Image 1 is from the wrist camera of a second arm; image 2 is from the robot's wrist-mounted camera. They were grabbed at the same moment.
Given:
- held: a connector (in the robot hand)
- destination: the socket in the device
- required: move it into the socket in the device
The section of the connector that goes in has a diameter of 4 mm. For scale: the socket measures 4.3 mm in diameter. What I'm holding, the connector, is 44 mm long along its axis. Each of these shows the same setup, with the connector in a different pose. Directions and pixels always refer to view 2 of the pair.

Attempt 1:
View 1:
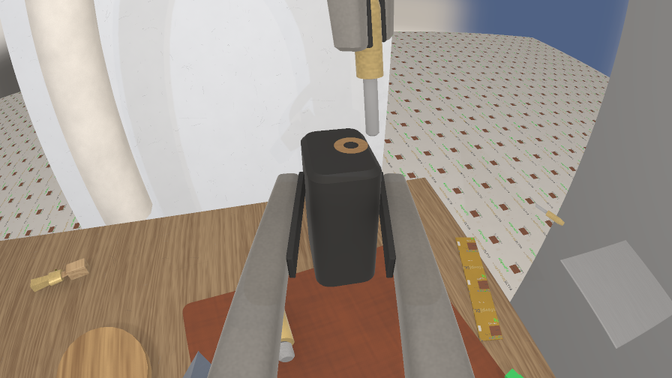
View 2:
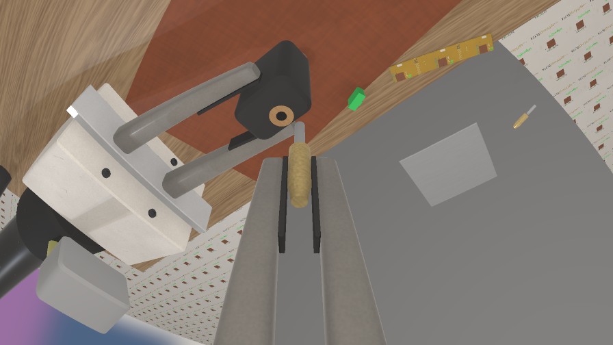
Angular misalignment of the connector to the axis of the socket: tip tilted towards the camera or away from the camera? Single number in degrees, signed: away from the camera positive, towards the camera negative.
4
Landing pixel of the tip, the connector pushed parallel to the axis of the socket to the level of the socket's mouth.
(299, 123)
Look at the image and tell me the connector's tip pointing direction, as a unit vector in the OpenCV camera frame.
[-0.03, -0.61, 0.79]
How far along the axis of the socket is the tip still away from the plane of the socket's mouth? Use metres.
0.001 m

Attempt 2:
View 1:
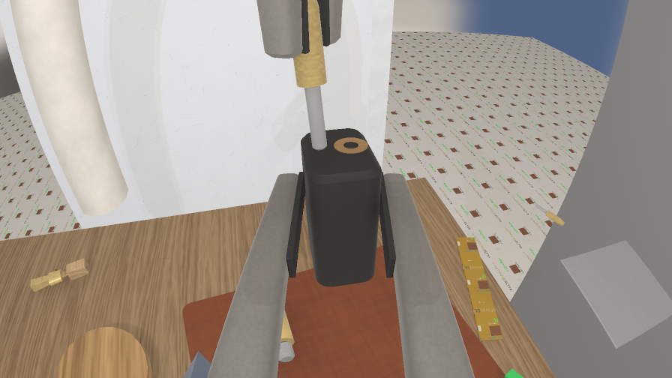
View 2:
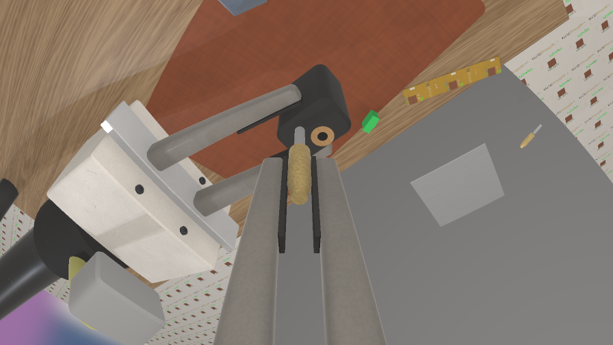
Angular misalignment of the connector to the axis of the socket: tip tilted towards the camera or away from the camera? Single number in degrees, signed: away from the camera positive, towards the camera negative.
5
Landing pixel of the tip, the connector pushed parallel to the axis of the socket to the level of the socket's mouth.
(299, 127)
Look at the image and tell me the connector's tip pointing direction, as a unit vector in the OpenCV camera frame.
[-0.03, -0.54, 0.84]
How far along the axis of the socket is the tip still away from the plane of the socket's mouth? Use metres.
0.002 m

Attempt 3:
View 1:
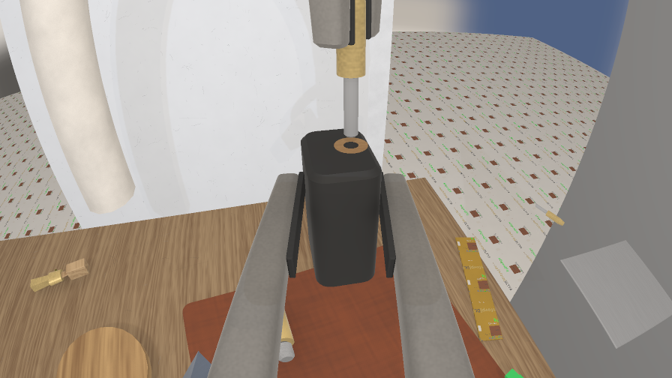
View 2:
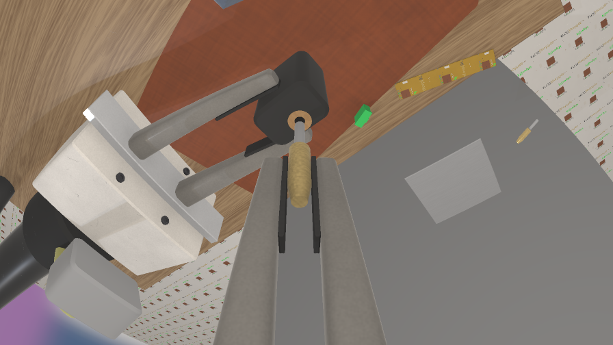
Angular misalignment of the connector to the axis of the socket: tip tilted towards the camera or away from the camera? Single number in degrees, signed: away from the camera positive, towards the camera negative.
0
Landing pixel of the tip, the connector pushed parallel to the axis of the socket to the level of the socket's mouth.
(299, 121)
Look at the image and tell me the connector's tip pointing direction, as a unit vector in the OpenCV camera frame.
[-0.03, -0.61, 0.79]
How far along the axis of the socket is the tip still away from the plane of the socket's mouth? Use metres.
0.003 m

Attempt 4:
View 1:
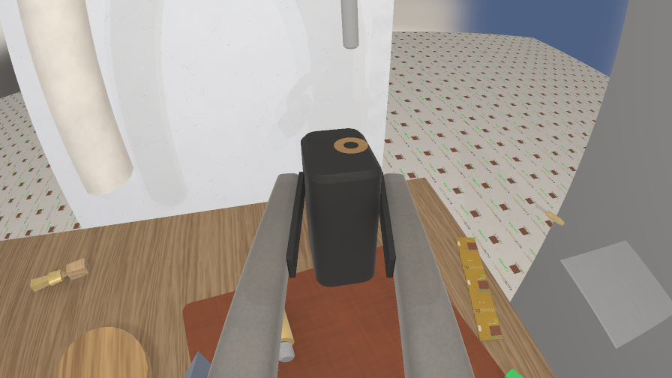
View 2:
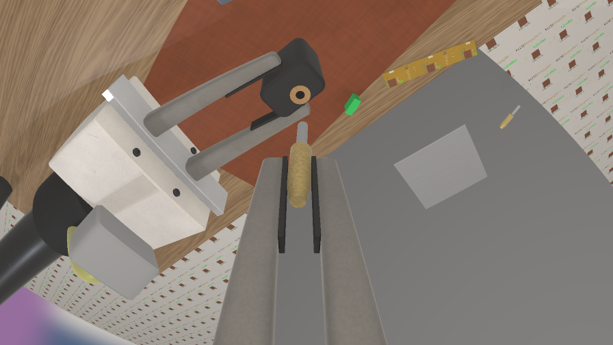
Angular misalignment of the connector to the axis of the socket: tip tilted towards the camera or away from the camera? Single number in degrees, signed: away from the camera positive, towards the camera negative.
0
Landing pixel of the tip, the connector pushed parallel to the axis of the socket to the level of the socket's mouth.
(300, 95)
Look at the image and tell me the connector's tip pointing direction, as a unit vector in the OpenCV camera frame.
[0.01, -0.61, 0.79]
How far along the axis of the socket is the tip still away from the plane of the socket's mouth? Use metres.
0.028 m
